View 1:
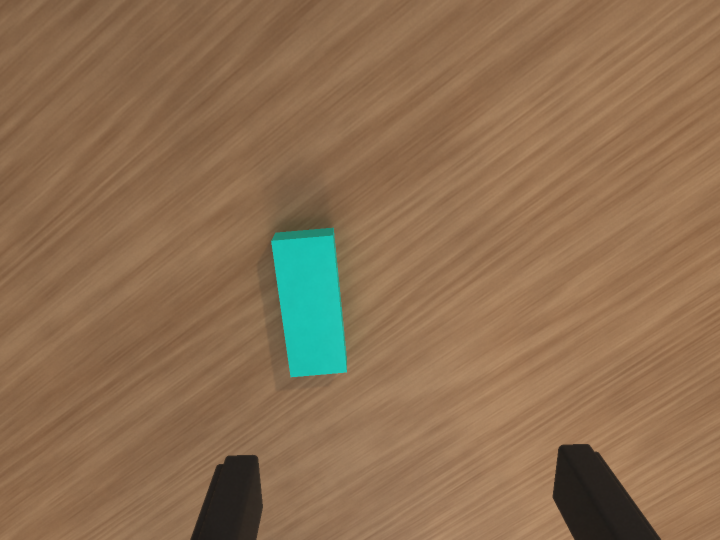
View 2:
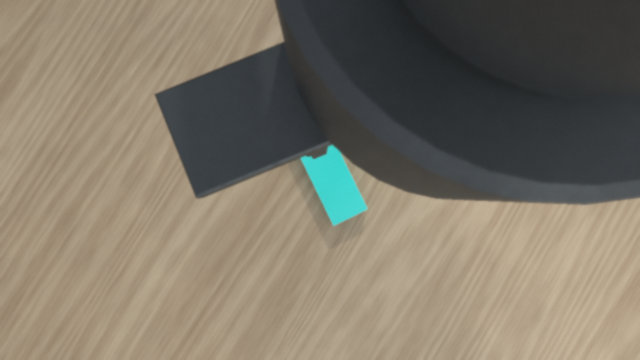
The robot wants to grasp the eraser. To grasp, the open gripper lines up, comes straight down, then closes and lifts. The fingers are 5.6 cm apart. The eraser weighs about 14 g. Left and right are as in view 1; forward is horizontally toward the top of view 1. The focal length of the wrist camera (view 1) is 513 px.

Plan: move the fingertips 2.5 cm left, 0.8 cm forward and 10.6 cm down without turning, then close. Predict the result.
The fingers miss it, and close on air.

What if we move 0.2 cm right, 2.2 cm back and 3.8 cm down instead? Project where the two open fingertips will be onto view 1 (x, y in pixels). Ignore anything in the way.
(294, 447) and (497, 440)

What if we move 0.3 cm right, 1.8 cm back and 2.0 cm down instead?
(293, 484) and (526, 476)
